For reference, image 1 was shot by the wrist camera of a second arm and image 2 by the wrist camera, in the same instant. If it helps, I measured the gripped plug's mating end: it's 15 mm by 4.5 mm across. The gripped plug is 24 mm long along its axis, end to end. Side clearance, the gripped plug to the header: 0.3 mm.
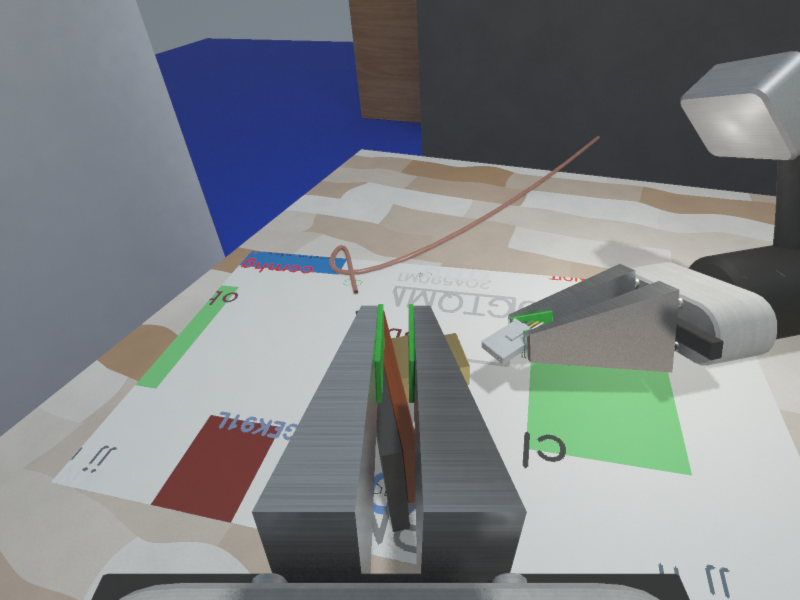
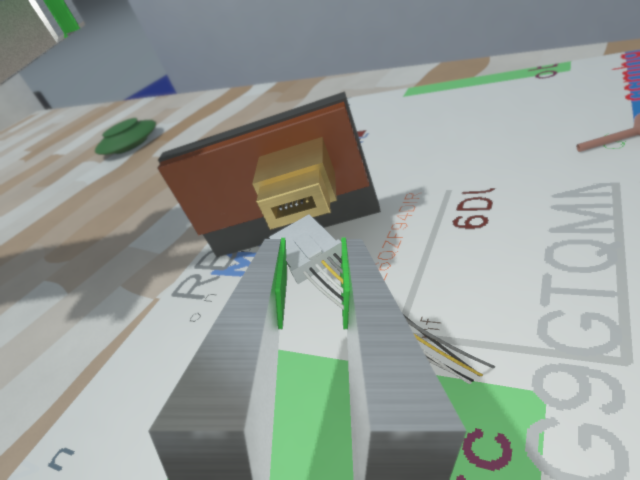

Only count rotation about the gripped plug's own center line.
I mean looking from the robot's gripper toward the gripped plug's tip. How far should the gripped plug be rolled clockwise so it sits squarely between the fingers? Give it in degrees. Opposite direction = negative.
22

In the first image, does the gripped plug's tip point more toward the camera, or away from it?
toward
